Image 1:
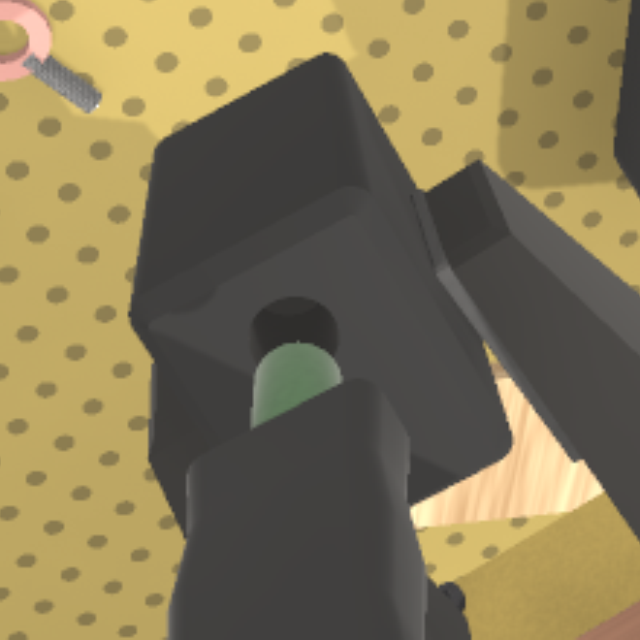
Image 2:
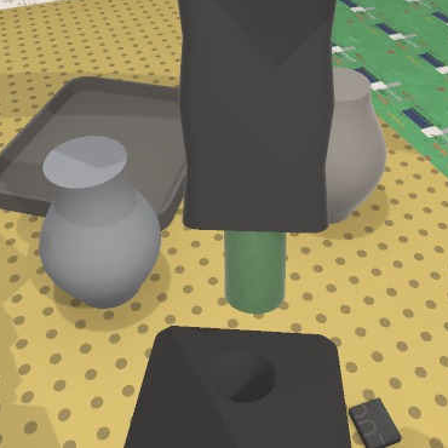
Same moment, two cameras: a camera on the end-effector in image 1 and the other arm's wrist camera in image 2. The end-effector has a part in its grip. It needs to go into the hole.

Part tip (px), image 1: (298, 381)
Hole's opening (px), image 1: (293, 338)
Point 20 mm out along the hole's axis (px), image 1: (305, 511)
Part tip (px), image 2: (254, 296)
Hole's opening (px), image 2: (243, 375)
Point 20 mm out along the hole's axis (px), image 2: (246, 212)
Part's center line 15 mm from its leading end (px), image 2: (255, 163)
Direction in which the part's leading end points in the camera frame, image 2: [0.01, 0.96, 0.29]
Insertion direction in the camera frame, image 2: [-0.01, 0.94, 0.35]
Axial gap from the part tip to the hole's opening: 8.9 mm
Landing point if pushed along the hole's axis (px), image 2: (253, 362)
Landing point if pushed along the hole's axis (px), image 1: (293, 314)

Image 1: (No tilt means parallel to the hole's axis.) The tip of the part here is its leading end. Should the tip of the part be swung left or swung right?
It should be swung left.

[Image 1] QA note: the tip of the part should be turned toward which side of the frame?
Left

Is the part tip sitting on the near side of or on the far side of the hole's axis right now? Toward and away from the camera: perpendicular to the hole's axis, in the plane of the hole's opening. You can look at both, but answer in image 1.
Near side

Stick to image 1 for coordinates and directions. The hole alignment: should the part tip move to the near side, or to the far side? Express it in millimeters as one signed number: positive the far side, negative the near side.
2.1

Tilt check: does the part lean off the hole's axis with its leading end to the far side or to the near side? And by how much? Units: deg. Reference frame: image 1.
Far side, 3°

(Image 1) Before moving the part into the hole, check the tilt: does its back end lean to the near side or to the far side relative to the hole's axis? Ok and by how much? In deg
Near side, 3°

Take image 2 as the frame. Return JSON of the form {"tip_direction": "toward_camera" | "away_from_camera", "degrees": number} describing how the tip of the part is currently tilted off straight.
{"tip_direction": "toward_camera", "degrees": 3}

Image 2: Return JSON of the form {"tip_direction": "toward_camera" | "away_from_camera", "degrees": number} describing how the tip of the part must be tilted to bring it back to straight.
{"tip_direction": "away_from_camera", "degrees": 3}

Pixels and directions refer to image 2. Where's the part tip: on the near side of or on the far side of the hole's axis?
Far side
